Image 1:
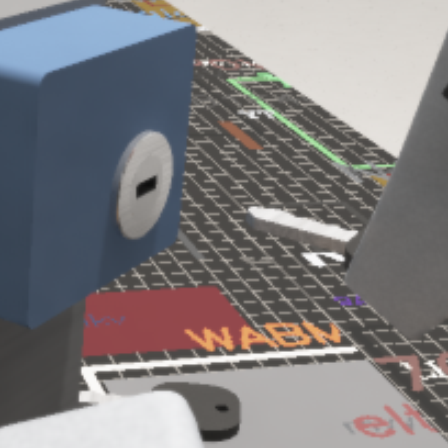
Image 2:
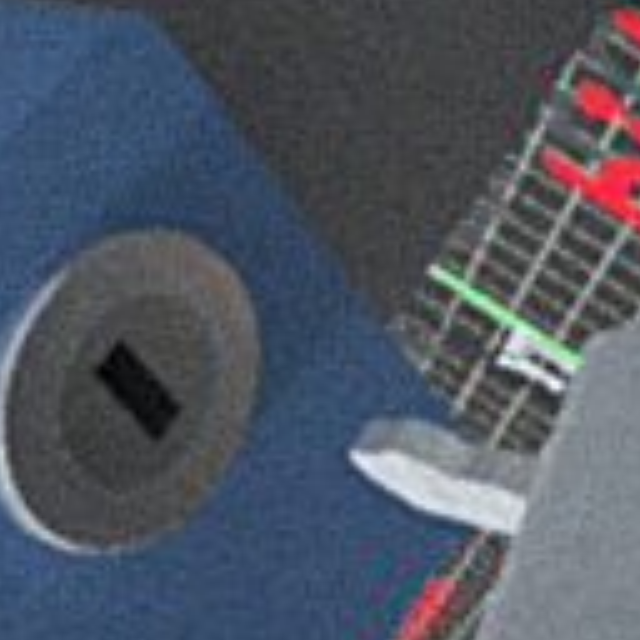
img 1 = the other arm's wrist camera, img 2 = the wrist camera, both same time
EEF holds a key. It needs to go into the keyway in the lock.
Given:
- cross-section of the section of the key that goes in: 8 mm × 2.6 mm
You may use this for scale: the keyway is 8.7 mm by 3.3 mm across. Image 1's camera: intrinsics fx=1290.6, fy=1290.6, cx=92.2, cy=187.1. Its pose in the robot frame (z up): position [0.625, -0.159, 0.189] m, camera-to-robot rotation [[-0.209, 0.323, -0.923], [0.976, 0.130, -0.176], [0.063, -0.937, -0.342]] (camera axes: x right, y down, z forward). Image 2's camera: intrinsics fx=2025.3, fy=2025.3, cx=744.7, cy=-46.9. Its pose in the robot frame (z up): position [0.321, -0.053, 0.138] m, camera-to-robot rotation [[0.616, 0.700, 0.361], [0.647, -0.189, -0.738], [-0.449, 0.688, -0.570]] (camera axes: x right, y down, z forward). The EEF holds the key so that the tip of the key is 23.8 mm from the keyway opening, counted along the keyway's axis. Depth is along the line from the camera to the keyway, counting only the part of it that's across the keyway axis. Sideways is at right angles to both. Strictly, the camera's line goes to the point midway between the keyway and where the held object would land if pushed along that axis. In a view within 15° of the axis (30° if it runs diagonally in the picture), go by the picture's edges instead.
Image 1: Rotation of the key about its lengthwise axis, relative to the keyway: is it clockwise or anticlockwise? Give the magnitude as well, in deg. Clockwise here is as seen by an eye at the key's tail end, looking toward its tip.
anticlockwise, 1°
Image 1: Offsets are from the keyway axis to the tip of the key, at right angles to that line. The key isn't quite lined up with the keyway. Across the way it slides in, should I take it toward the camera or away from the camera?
toward
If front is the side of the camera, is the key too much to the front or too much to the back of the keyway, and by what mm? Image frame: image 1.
Too much to the back, 0.9 mm.
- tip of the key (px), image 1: (249, 213)
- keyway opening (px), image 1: (146, 186)
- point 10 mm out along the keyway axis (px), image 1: (187, 197)
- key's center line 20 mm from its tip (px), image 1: (341, 238)
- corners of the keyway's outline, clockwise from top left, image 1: (136, 184), (157, 174), (155, 188), (135, 199)
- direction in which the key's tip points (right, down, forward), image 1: [-0.85, -0.23, 0.48]
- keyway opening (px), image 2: (138, 390)
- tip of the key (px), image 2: (368, 446)
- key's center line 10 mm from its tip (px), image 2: (481, 478)
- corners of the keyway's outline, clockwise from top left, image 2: (120, 335), (183, 407), (156, 443), (91, 372)
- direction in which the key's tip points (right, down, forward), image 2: [-0.82, -0.06, 0.57]
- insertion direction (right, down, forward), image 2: [-0.82, -0.06, 0.57]
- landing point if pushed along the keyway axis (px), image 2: (134, 380)
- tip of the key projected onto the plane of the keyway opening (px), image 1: (148, 186)
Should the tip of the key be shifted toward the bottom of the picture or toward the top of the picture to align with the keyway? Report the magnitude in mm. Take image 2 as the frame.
down, 0.6 mm
